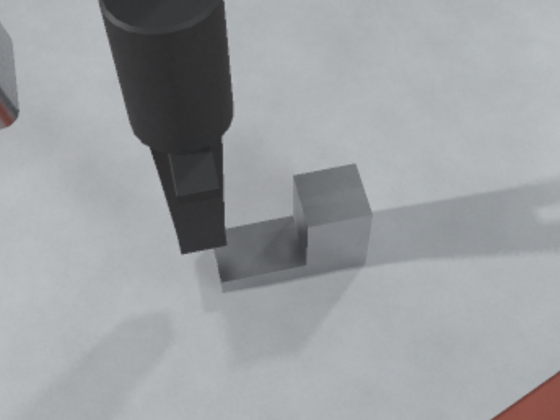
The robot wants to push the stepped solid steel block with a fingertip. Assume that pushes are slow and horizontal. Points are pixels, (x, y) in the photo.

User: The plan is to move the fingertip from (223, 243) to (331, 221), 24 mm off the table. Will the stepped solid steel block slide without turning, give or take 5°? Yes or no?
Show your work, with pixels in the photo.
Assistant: In the photo, it goes mostly right.
The center of mass is at (312, 229). Projected to the push's height, it's at (312, 224).
The push's line passes through the center of mass.
Pushing right, through the center of mass, slides it with almost no turn.
Answer: Yes
